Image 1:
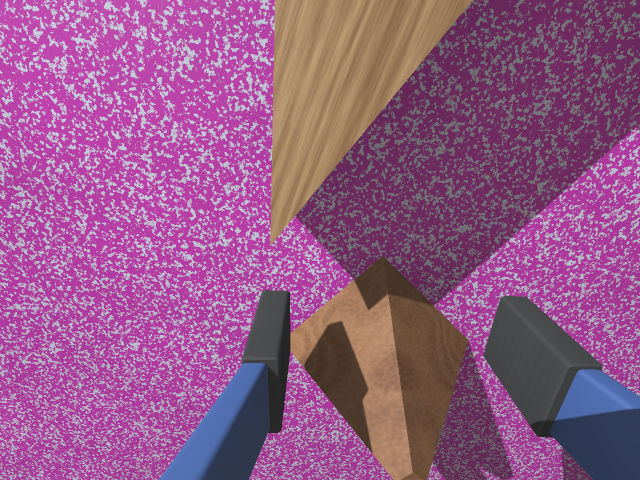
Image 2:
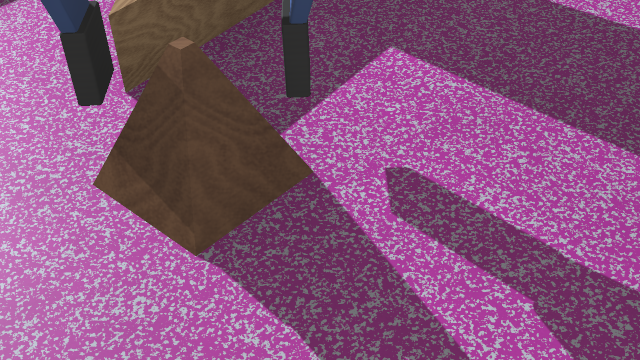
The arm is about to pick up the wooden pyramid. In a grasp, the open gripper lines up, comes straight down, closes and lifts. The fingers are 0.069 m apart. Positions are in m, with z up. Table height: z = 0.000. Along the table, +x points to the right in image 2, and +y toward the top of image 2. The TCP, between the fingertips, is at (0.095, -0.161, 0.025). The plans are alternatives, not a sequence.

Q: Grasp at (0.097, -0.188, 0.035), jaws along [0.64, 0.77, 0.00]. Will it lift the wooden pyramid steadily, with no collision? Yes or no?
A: Yes

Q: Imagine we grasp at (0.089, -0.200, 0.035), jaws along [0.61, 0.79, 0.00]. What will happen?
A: It's held firmly, and lifts cleanly.

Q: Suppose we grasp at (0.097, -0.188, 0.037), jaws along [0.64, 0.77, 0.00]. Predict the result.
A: It's held firmly, and lifts cleanly.

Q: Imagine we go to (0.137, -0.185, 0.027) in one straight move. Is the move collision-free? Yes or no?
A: No
